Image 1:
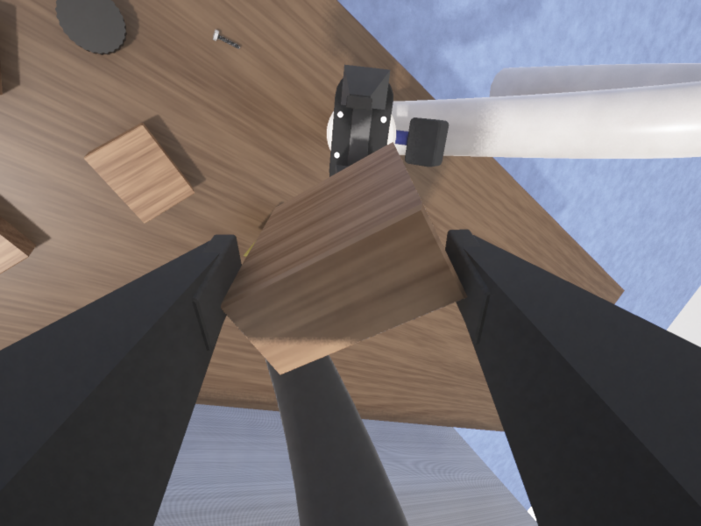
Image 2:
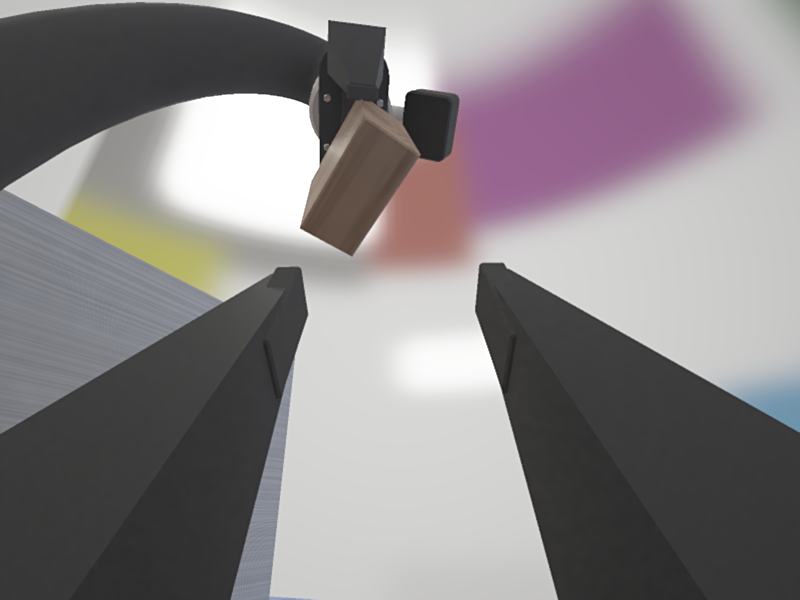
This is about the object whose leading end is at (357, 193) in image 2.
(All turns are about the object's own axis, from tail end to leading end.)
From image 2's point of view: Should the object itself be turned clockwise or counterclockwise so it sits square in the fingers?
counterclockwise
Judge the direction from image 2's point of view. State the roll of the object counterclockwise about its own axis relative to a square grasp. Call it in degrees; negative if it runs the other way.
-28
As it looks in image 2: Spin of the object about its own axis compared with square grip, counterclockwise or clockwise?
clockwise
